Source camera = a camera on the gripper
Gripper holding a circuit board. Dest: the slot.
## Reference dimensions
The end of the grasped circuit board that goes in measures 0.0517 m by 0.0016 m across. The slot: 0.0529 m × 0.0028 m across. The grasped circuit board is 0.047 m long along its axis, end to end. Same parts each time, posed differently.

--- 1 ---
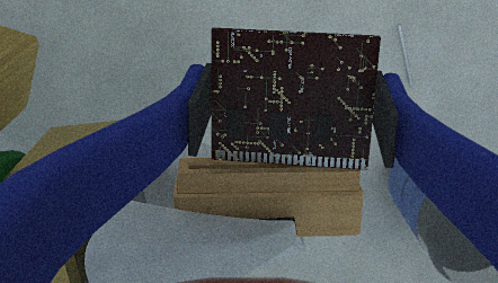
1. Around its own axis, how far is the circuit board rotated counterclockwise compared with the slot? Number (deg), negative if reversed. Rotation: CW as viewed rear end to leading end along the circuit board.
-8

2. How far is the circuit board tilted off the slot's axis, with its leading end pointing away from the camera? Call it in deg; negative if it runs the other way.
3

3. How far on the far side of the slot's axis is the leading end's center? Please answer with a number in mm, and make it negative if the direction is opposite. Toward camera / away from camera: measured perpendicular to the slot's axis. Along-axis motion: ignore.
-0.6

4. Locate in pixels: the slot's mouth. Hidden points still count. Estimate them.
(268, 164)

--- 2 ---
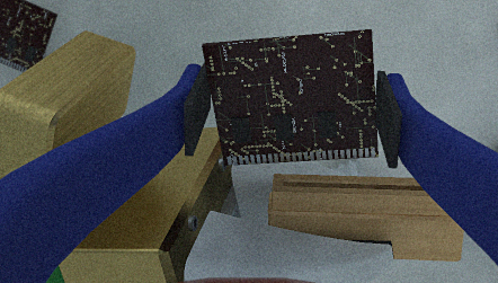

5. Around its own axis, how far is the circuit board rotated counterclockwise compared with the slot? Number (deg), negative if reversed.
0

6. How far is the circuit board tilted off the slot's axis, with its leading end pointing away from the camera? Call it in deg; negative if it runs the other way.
7

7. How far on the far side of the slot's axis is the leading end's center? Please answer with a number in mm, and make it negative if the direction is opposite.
3.8

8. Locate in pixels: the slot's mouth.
(364, 185)

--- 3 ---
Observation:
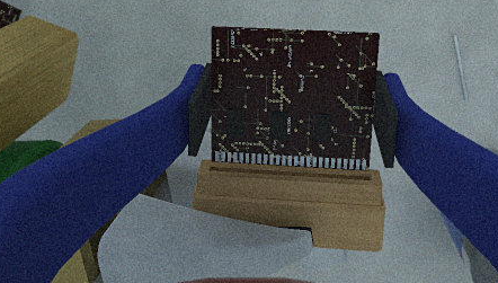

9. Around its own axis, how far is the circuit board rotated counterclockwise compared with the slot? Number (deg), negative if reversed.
0

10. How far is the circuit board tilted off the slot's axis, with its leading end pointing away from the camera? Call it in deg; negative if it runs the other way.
0

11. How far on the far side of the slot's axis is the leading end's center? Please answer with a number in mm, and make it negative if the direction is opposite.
0.0

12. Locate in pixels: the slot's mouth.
(288, 172)

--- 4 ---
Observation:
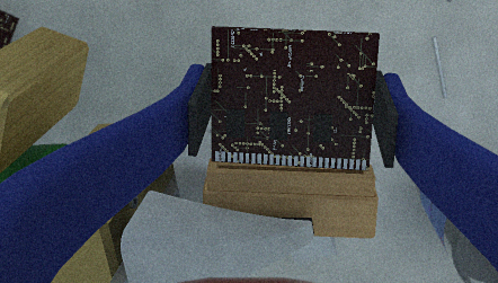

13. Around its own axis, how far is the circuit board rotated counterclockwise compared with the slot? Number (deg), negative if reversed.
-2

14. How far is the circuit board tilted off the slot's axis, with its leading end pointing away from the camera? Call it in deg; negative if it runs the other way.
0

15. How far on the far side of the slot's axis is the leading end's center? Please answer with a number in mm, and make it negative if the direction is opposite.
-16.5

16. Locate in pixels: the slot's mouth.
(290, 168)

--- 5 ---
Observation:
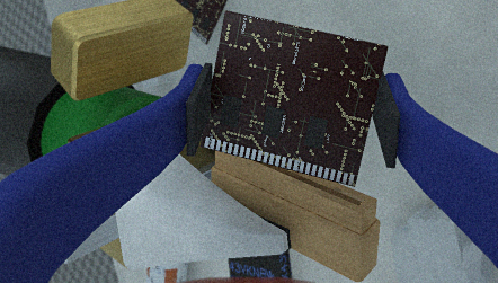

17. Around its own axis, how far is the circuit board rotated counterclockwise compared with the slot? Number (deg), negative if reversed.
28

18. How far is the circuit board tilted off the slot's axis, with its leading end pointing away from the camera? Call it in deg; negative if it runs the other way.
-6

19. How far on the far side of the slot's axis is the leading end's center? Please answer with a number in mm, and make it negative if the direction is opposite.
-6.1

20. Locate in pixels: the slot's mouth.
(290, 172)
